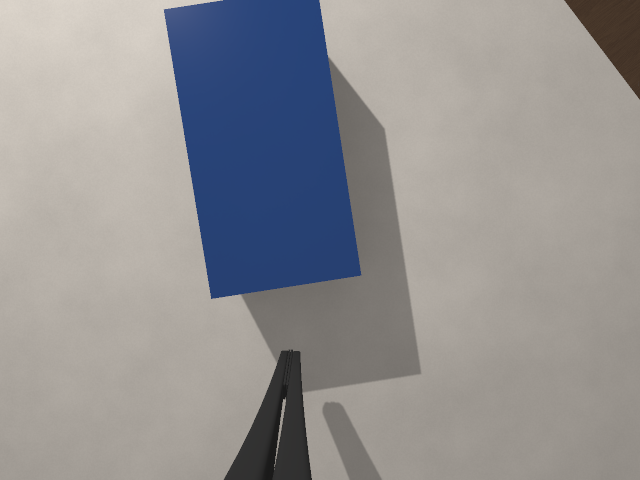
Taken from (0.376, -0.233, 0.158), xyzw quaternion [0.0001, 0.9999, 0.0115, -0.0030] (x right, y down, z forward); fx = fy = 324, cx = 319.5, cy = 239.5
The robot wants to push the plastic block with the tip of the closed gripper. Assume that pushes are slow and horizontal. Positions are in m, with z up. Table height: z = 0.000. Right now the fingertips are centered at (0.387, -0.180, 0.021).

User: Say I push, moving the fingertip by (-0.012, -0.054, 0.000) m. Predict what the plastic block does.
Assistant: It slides, and turns counterclockwise by about 10° (seen from above).

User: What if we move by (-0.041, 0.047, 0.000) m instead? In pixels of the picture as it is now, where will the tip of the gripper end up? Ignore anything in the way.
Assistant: (386, 464)

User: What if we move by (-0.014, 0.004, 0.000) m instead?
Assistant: (323, 365)
